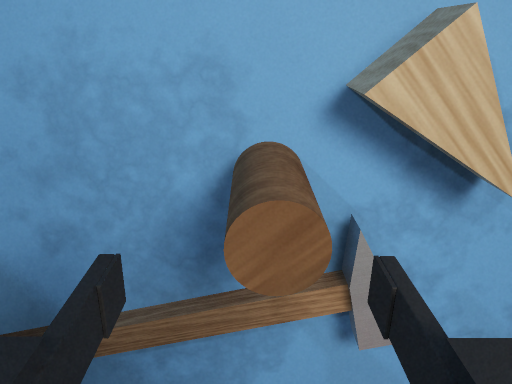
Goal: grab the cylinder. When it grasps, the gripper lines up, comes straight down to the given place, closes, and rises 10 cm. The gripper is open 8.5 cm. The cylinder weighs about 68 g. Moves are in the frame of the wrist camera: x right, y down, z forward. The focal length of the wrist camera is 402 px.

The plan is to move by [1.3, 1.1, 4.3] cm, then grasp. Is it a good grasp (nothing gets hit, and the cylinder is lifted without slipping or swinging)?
No.
